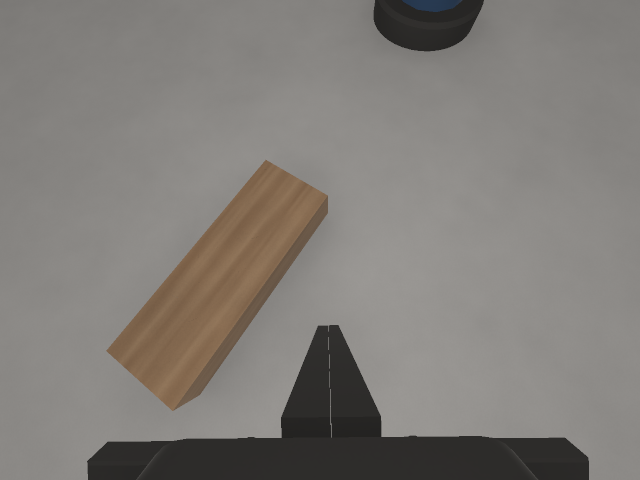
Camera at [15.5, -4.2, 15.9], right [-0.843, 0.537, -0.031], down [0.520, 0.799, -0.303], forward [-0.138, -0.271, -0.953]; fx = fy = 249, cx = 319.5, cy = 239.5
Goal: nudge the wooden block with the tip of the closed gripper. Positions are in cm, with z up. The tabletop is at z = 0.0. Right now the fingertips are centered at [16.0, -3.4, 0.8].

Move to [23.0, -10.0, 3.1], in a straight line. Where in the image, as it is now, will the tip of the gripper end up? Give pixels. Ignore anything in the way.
[142, 301]

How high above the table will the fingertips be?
3.1 cm

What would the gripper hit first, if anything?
The wooden block

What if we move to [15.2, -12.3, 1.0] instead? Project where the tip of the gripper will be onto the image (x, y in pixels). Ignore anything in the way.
[265, 207]
